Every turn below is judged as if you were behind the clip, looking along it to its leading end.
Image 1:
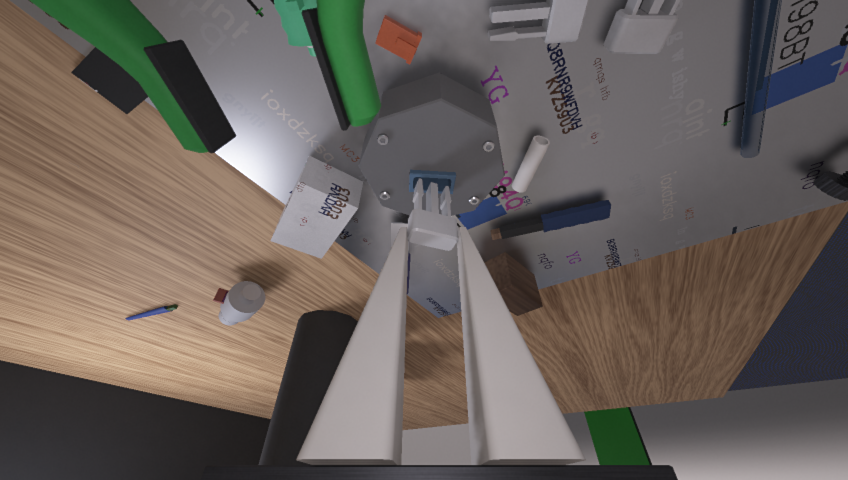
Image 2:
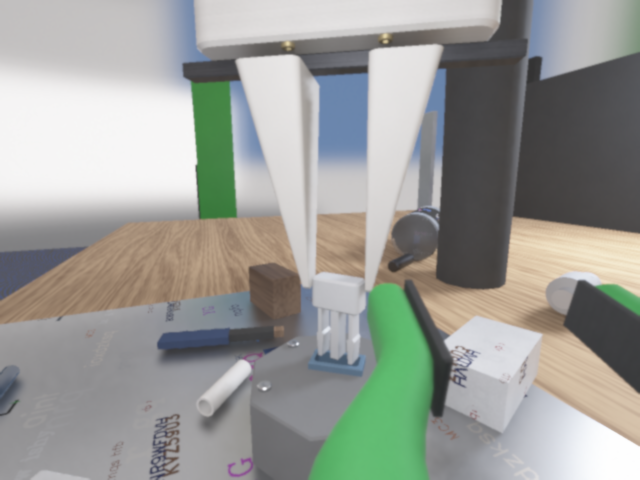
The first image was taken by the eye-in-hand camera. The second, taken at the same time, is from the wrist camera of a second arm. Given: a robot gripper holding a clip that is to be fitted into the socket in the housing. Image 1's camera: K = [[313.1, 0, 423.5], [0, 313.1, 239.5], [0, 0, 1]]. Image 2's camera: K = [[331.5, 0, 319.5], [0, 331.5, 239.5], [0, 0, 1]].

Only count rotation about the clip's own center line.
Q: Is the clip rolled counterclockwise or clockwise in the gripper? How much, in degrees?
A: clockwise, 19 degrees

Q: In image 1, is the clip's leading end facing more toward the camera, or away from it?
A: away

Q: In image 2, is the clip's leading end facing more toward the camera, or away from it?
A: away

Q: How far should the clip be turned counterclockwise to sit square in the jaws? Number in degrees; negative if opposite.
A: 19
